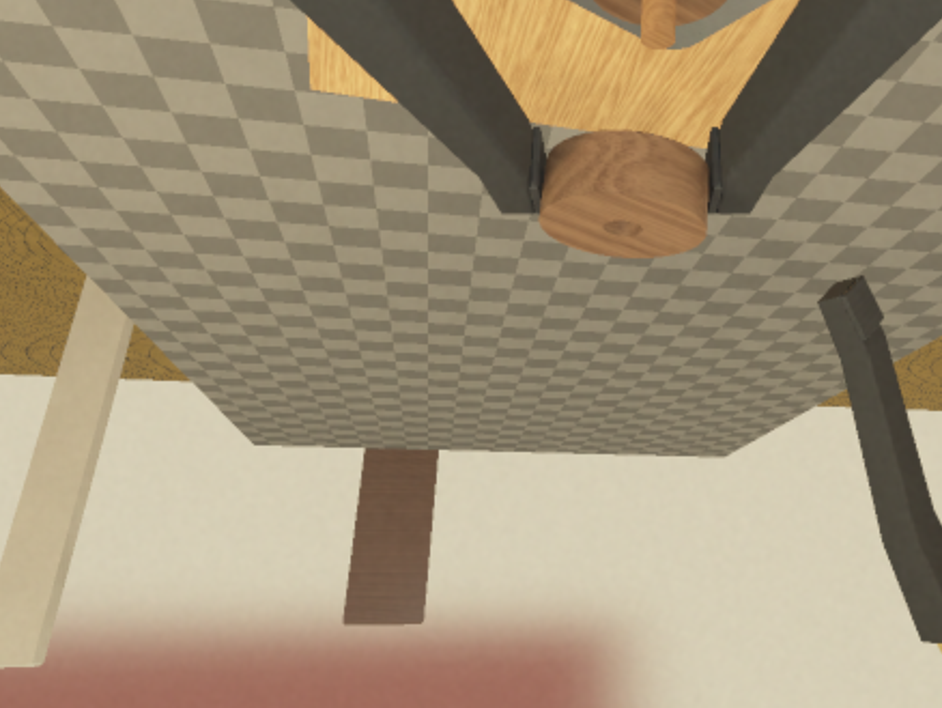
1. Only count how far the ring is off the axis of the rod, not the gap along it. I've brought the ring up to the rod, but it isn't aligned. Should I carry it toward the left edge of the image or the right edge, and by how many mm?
The right edge, 6 mm
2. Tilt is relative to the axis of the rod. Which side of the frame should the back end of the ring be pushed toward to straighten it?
Right
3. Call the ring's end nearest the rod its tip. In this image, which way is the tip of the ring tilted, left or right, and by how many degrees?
Right, 2 degrees
